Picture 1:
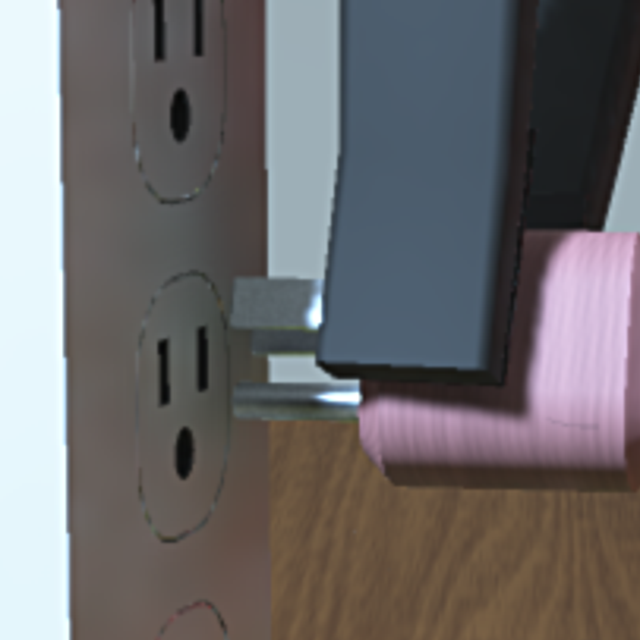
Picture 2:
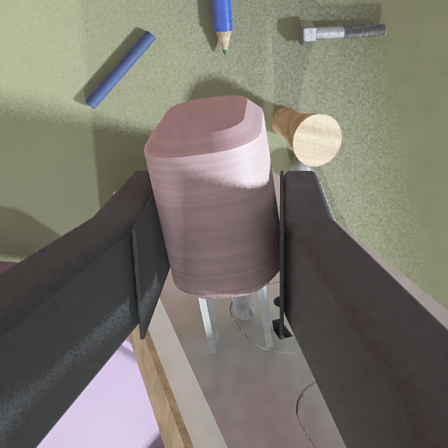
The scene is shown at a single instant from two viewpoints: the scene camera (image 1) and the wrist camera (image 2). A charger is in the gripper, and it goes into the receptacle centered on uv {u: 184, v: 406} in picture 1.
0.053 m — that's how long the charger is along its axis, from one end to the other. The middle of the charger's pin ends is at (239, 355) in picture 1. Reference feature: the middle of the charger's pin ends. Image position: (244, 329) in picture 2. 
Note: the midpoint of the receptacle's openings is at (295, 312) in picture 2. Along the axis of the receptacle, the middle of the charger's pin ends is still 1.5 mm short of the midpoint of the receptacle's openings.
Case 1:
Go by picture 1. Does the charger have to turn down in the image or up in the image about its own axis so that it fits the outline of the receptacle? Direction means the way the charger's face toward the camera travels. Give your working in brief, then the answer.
Across its tip, its midline runs from (234, 418) to (243, 293)
Matched to the receptacle, that would run from (239, 419) to (238, 291)
So it's rolled about 23° up in the image
Final answer: Down
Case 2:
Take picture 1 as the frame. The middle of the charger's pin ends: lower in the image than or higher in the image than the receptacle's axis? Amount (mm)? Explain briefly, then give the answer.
Tip at (239, 355), receptacle at (184, 406)
Gap along the axis ≈ 1.5 mm
Pushed straight in, it lands at (228, 355)
Its miss has a component of 53.3 px up in the image
Scale that way ≈ 7.96 px/mm
Offset = 53.3 / 7.96 = 6.7 mm
Final answer: 6.7 mm higher
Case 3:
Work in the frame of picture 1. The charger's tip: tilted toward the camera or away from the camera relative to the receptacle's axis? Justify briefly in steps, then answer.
Tip at (239, 355)
30 mm back along its center line: (473, 360)
If it were straight, that would be at (465, 365)
The difference has a component of 10.1 px away from the camera
At about 2.36 px/mm, that's 10.1 / 2.36 = 4.3 mm
Its rear end leans asin(4.3 / 30) = 8° that way, so its tip points toward the camera
Final answer: Toward
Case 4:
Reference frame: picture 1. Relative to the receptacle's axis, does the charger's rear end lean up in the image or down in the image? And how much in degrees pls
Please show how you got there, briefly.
Tip at (239, 355)
30 mm back along its center line: (473, 360)
If it were straight, that would be at (465, 365)
The difference has a component of 5.6 px up in the image
At about 8.01 px/mm, that's 5.6 / 8.01 = 0.7 mm
Its rear end leans asin(0.7 / 30) = 1° that way, so its tip points down in the image
Final answer: 1 degree up
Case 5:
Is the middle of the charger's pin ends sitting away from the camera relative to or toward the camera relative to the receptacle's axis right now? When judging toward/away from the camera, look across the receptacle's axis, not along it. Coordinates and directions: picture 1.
Away
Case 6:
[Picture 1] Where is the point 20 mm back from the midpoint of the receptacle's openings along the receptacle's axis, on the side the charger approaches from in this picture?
(337, 413)
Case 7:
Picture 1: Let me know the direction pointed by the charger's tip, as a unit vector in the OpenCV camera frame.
[-0.97, -0.02, 0.23]
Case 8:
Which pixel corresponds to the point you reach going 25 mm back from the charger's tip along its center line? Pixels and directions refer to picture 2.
(226, 236)
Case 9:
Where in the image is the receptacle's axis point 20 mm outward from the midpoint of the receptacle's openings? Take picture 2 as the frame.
(295, 240)
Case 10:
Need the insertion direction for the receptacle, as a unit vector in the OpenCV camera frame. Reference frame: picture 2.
[0.00, 0.95, 0.31]
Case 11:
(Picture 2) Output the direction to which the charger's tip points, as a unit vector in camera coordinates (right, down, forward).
[0.13, 0.92, 0.37]
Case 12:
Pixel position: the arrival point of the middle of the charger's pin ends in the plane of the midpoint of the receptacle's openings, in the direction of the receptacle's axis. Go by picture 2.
(244, 335)
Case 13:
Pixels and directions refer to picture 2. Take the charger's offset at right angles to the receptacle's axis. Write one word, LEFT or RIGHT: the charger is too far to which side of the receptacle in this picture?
LEFT
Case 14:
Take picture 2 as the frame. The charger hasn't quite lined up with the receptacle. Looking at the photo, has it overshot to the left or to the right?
It has overshot to the left.
